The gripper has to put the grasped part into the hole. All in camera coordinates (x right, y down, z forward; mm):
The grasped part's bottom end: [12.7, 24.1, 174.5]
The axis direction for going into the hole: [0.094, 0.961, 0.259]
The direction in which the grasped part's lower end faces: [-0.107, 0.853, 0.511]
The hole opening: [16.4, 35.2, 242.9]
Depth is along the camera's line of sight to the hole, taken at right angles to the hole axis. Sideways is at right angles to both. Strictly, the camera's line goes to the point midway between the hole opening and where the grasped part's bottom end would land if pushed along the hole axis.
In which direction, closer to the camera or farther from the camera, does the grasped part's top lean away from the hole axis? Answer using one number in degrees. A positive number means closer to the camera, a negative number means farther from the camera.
16

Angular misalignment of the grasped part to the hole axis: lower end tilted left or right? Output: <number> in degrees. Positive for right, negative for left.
-12

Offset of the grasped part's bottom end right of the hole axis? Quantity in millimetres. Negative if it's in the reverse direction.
1.1

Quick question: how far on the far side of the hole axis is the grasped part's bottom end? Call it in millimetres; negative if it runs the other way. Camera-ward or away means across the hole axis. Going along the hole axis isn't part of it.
-63.2
